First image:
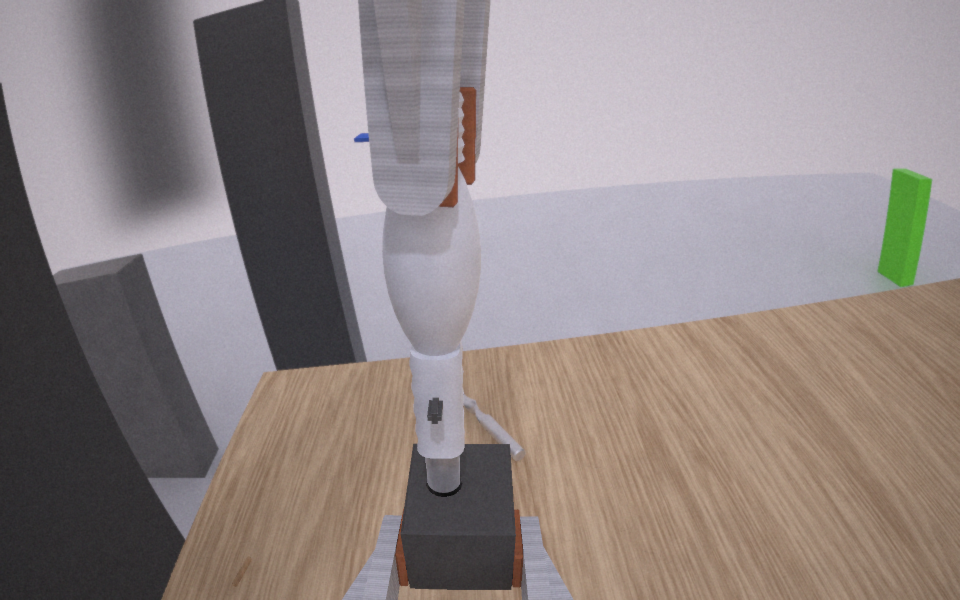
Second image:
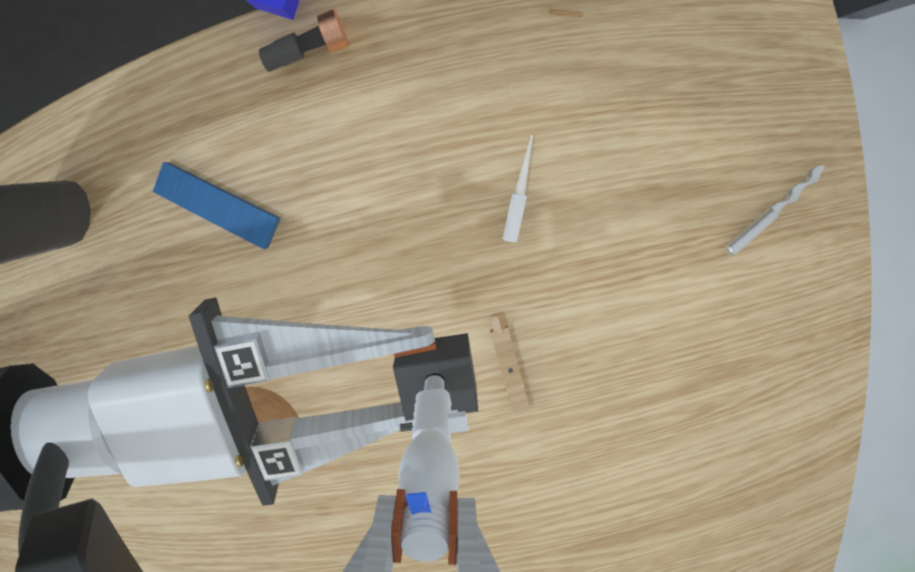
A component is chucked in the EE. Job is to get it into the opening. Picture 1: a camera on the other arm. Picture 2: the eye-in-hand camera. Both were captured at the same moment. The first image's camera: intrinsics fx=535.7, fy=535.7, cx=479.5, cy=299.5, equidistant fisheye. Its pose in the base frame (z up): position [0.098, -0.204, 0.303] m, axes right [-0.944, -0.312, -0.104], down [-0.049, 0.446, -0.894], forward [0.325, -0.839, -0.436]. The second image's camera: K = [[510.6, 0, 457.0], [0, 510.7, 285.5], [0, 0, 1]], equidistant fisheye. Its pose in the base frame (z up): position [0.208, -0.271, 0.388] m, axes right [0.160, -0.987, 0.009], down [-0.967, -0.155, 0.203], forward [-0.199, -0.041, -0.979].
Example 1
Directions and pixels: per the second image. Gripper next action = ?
It's lined up and straight, so slide it straight in.
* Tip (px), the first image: (444, 481)
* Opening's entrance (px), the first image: (444, 483)
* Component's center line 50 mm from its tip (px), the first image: (432, 264)
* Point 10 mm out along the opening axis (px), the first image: (442, 450)
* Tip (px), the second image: (434, 383)
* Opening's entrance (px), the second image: (435, 382)
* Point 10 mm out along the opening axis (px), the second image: (434, 396)
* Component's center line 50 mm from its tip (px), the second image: (429, 472)
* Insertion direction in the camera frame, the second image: [-0.01, -0.31, 0.95]
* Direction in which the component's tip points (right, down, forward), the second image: [-0.01, -0.30, 0.95]
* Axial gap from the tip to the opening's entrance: 0.8 mm
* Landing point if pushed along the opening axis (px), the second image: (434, 382)
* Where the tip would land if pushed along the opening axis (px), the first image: (444, 484)
